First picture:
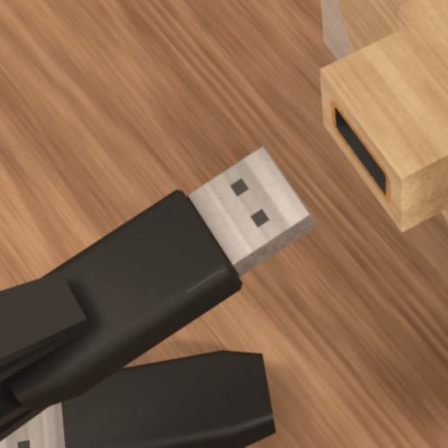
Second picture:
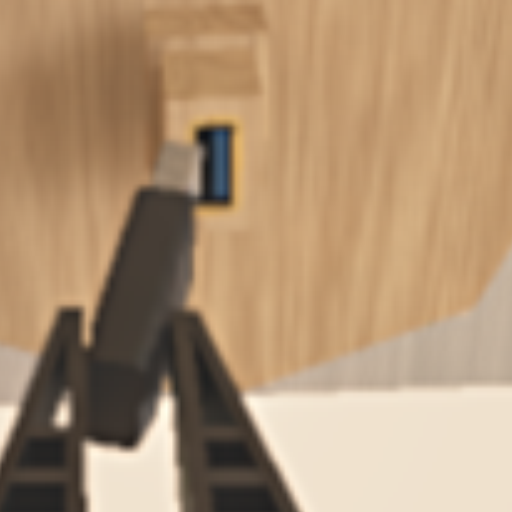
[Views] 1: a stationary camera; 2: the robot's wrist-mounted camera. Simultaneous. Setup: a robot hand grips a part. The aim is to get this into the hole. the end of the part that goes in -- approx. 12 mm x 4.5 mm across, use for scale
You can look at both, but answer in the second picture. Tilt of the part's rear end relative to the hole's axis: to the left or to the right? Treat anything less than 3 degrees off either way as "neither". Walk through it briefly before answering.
Tip at (180, 183)
30 mm back along its center line: (136, 331)
If it were straight, that would be at (195, 332)
The difference has a component of 58.9 px to the left
At about 9.25 px/mm, that's 58.9 / 9.25 = 6.4 mm
Its rear end leans asin(6.4 / 30) = 12° that way, so its tip points to the right
Answer: Left
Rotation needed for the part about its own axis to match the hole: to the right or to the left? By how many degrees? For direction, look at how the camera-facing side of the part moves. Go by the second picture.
Left, 4 degrees
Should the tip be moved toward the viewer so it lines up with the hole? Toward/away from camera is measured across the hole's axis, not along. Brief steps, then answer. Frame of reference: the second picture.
The second picture: tip at (180, 183), hole at (214, 166)
The first picture: tip at (290, 185), hole at (360, 150)
Let g be the gap along the axis, d the offset away from the second picture's camera, and s the offset to the right in the second picture
s ≈ -4.6 mm
In the second picture it looks 1.5 mm out along the axis: 0.52 g + 0.85 d + 0.02 s = 1.5
In the first picture it looks 10.0 mm out along the axis: 0.96 g - 0.17 d - 0.22 s = 10.0
Solving: g = 8.7 mm, d = -3.5 mm
Answer: No
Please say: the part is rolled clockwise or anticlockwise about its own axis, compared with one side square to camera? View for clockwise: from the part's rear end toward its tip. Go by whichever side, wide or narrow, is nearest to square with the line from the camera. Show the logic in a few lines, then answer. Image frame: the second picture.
Across its tip, its midline runs from (162, 181) to (198, 186)
Square to the camera, that would run from (162, 178) to (197, 189)
So it's rolled about 11° anticlockwise
Answer: Anticlockwise
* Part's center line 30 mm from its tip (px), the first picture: (93, 314)
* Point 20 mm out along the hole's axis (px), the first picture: (221, 221)
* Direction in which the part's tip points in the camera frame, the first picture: [0.83, -0.54, 0.10]
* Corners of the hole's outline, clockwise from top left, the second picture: (194, 124), (234, 122), (234, 207), (195, 208)
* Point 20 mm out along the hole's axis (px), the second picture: (227, 255)
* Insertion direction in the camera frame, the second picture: [-0.01, -0.59, 0.81]
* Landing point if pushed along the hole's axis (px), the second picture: (176, 147)
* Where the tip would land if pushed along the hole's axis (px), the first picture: (349, 155)
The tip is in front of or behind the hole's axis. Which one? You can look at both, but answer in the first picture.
Behind
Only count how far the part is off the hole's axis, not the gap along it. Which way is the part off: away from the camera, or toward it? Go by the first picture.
away
